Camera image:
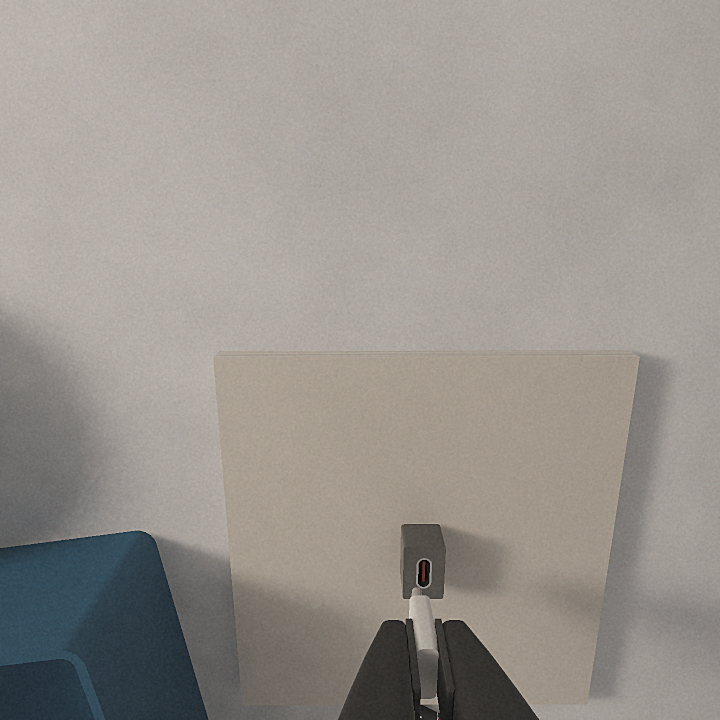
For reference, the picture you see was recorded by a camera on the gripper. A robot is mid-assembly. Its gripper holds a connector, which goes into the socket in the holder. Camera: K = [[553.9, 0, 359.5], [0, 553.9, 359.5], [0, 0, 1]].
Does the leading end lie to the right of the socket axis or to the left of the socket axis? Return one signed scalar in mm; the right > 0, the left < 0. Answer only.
-3.2
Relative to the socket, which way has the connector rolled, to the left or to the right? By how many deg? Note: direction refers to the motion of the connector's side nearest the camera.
Right, 0.1 deg
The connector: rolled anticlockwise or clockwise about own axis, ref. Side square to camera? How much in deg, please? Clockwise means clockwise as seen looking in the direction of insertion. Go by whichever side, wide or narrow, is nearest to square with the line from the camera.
Clockwise, 8.5 deg
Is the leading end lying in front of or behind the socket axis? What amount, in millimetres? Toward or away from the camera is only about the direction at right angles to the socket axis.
Behind, 0.3 mm
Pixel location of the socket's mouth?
[423, 573]
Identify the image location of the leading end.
[416, 600]
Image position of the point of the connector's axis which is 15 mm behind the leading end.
[422, 643]
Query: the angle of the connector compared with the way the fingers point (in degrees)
1.8 deg
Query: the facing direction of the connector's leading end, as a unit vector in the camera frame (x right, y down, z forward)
[0.00, -0.27, 0.96]
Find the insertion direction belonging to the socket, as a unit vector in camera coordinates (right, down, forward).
[0.00, -0.29, 0.96]
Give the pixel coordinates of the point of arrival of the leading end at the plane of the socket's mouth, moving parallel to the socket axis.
[412, 575]
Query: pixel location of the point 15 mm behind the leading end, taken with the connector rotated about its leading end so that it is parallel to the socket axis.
[422, 644]
